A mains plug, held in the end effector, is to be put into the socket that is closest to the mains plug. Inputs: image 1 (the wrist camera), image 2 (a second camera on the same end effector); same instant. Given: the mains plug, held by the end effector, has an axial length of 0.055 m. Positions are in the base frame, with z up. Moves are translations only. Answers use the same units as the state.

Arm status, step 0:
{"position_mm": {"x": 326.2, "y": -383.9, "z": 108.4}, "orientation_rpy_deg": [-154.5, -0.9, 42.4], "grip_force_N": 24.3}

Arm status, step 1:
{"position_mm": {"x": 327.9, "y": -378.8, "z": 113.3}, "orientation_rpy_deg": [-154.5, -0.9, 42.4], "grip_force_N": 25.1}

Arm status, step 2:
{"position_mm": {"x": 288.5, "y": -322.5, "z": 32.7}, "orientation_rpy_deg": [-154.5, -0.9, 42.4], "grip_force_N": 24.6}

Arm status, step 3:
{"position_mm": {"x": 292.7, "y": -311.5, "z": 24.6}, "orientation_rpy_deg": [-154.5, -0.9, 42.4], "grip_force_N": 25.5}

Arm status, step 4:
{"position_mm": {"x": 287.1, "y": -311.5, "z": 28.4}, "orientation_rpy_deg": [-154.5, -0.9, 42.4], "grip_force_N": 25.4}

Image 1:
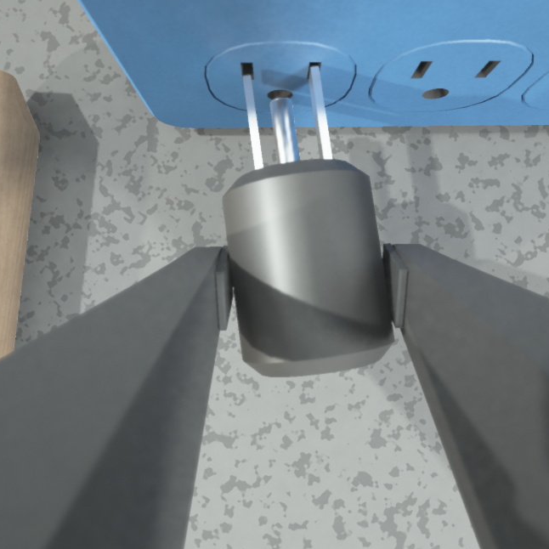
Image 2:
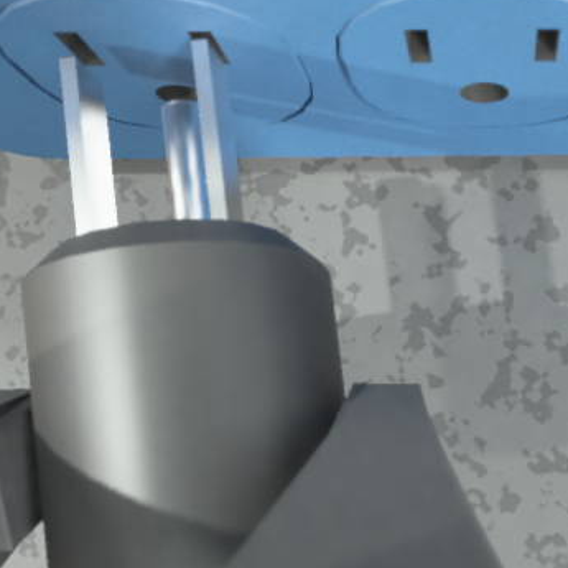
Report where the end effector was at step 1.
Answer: {"x": 327.9, "y": -378.8, "z": 113.3}

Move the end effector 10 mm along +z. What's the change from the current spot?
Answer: {"x": 0.0, "y": 0.0, "z": 10.0}
